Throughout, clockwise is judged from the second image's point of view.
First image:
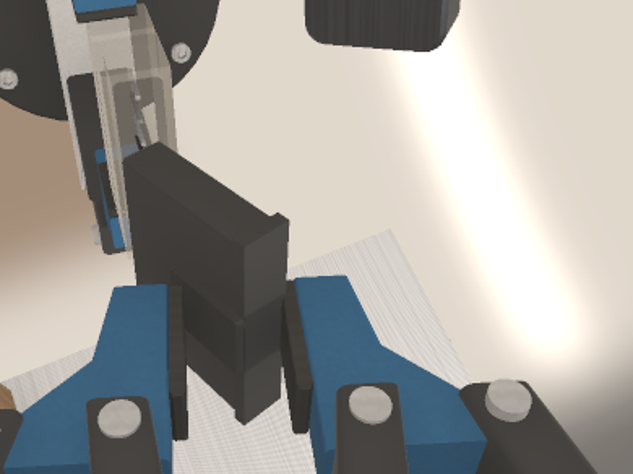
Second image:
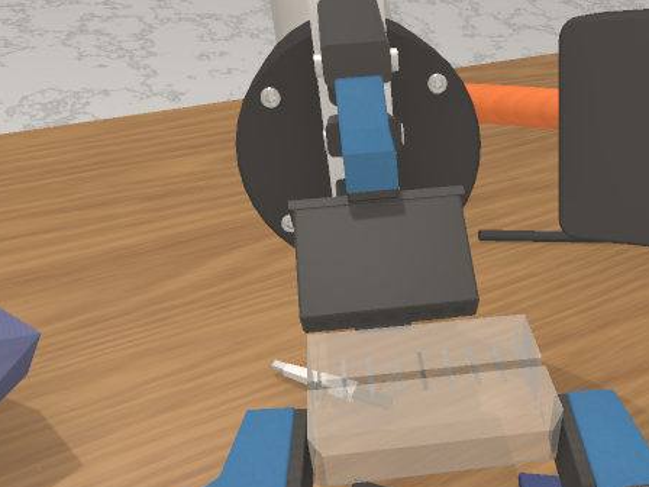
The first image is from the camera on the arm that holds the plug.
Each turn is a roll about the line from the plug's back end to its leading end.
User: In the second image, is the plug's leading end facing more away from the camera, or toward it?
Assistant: Toward
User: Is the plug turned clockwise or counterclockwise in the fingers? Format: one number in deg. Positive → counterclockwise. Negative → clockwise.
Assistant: 0
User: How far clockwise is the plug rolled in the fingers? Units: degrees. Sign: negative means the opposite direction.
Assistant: 0
